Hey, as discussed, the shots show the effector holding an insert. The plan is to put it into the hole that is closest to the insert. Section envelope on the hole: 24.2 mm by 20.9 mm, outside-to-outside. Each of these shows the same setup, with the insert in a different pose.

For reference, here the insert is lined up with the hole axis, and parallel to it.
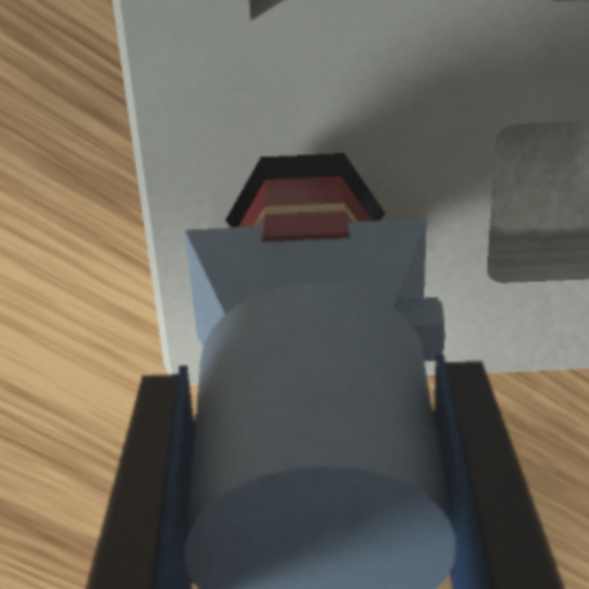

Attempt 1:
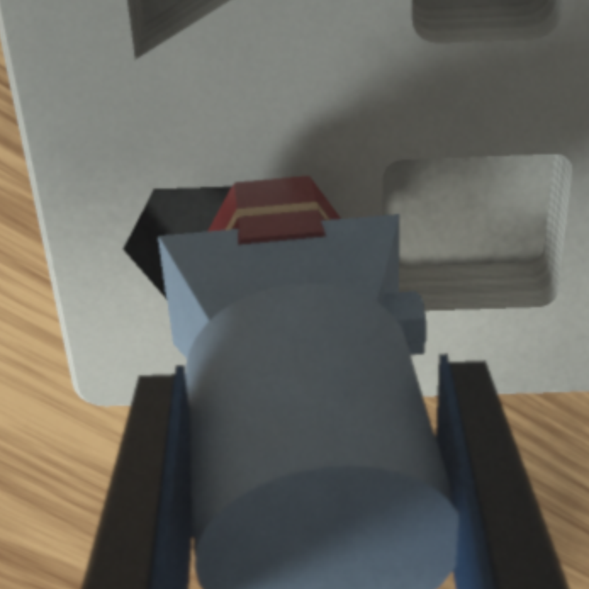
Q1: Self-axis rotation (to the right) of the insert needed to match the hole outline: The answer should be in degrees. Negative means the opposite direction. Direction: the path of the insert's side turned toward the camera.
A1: 0

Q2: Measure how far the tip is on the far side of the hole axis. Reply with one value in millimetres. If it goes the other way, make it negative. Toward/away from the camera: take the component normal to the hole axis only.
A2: -6.8
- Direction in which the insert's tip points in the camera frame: [-0.10, -0.59, 0.80]

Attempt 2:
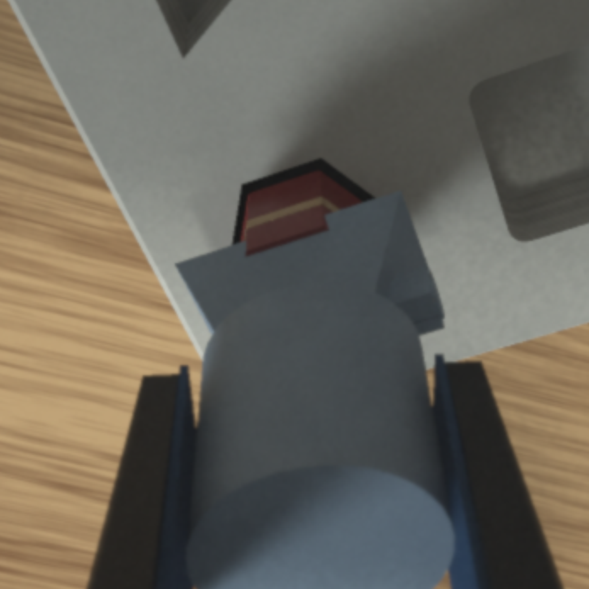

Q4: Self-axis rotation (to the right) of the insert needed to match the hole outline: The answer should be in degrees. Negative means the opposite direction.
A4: 0

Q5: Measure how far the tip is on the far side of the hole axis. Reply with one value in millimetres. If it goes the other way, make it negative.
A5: 0.1
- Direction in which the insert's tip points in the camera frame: [-0.01, -0.59, 0.81]

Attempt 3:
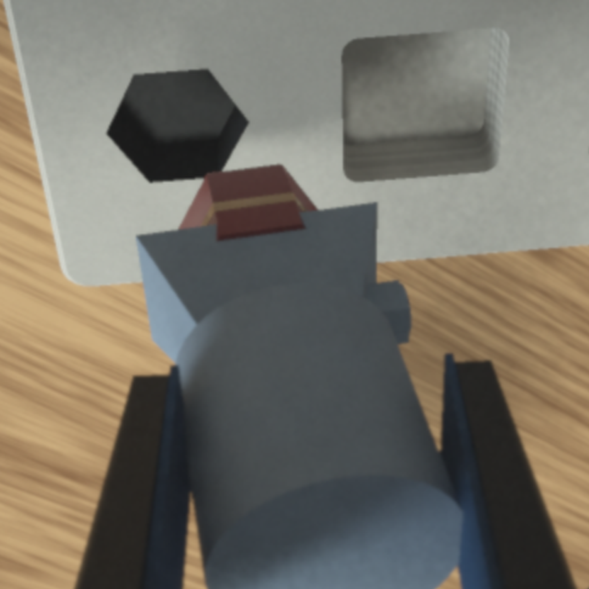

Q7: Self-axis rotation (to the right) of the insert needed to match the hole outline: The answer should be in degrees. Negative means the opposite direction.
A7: 0

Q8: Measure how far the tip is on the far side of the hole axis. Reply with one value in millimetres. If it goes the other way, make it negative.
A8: -2.7
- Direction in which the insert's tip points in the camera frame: [-0.18, -0.62, 0.76]

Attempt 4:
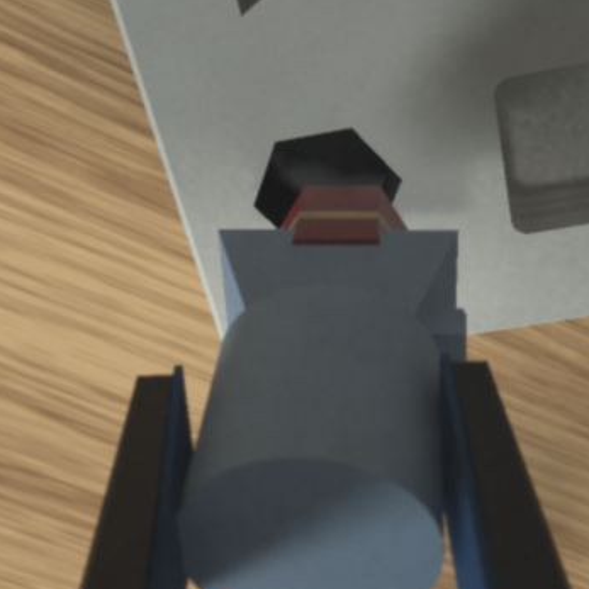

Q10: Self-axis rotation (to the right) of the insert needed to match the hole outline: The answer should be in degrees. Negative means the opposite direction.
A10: -10

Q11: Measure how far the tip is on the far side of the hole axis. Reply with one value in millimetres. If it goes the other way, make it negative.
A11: -0.6
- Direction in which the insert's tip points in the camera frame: [0.10, -0.56, 0.82]

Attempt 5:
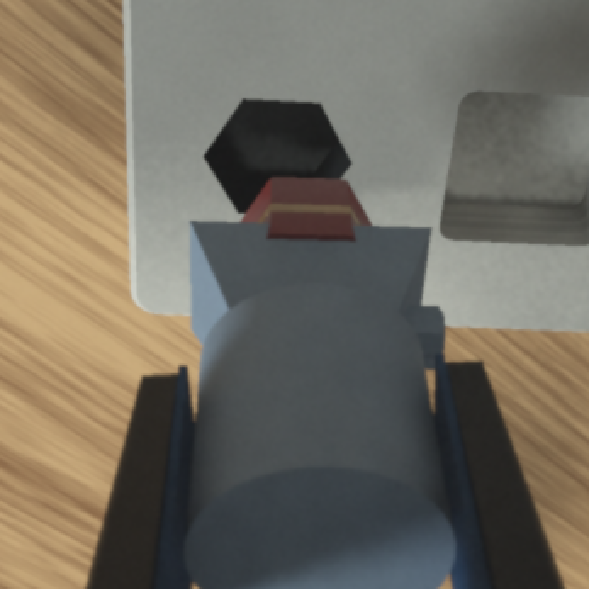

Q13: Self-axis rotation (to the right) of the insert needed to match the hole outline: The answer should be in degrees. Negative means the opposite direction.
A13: 1

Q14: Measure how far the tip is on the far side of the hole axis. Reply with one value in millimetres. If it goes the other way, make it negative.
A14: 0.6
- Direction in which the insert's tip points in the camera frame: [-0.01, -0.59, 0.81]

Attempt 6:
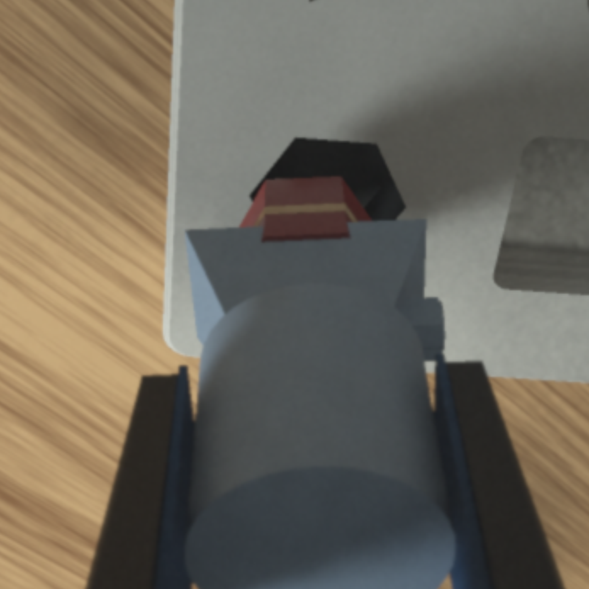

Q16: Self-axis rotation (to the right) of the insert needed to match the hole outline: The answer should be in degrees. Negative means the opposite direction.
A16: 8

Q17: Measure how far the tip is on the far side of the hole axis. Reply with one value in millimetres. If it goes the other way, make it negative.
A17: 0.2
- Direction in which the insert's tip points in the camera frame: [-0.01, -0.59, 0.81]

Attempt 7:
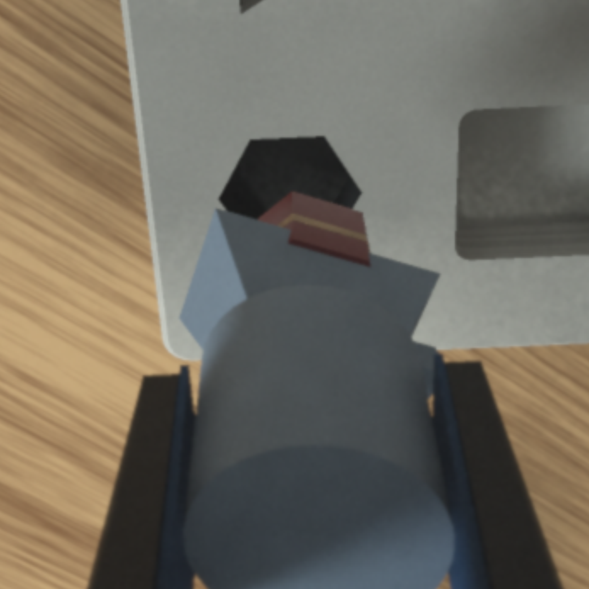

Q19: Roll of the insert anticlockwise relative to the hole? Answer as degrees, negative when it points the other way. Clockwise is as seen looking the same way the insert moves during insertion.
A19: -21

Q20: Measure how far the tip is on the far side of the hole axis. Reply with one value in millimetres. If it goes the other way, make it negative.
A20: -1.7
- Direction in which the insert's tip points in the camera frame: [-0.01, -0.52, 0.86]
